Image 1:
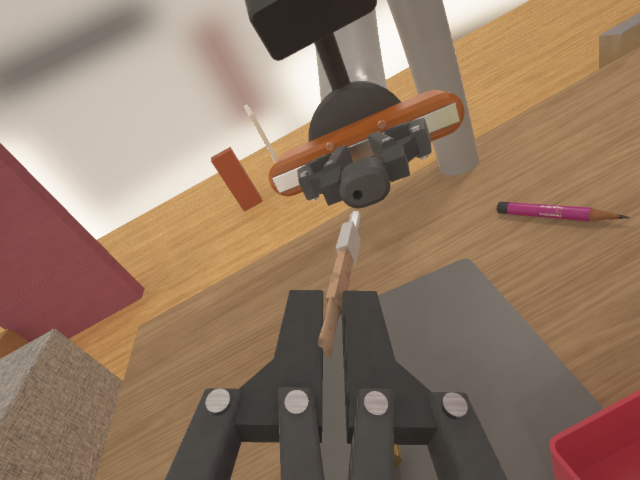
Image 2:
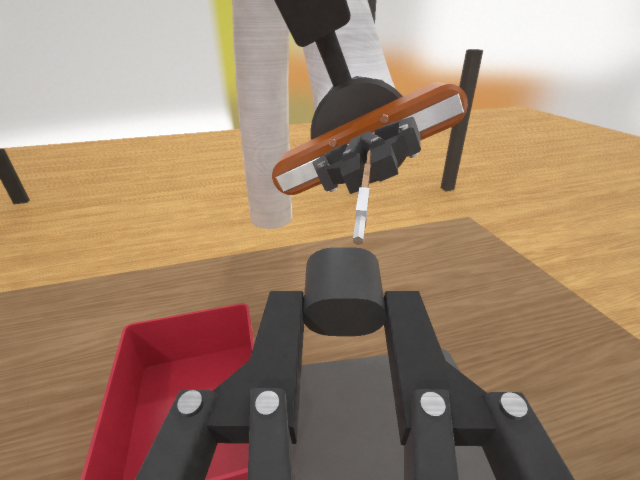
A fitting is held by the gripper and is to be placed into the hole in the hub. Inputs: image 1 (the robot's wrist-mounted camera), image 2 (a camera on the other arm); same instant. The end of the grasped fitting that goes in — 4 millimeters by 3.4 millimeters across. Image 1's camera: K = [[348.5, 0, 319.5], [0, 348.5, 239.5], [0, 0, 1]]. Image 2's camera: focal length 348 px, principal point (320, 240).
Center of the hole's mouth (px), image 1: (357, 195)
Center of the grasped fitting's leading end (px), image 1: (355, 214)
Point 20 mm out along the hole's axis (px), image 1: (358, 212)
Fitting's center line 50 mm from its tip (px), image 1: (335, 302)
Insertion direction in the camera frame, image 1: [0.08, -0.44, 0.90]
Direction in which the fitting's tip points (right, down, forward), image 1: [0.19, -0.52, 0.83]
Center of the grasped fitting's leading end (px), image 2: (357, 240)
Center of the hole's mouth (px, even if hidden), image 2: (354, 264)
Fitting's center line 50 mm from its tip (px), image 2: (367, 171)
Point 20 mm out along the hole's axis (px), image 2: (351, 222)
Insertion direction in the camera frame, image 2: [-0.02, 0.66, -0.75]
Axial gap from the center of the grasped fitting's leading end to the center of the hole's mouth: 14 mm
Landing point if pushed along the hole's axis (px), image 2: (360, 270)
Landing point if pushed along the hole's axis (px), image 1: (355, 202)
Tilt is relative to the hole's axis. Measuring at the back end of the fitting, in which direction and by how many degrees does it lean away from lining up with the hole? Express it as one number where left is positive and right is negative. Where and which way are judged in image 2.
-8°
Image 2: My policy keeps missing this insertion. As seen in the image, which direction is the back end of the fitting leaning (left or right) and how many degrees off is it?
Right, 8 degrees
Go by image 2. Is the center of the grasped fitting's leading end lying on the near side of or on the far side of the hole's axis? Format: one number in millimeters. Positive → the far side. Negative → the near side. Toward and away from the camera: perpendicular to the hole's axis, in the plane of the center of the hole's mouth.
3
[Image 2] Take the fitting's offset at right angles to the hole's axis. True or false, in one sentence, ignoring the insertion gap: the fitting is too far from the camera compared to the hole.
True, it is too far from the camera.
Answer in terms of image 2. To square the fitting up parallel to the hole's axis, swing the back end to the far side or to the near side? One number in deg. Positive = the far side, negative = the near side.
-4
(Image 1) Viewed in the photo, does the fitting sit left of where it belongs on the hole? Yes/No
Yes
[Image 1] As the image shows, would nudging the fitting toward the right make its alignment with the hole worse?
No
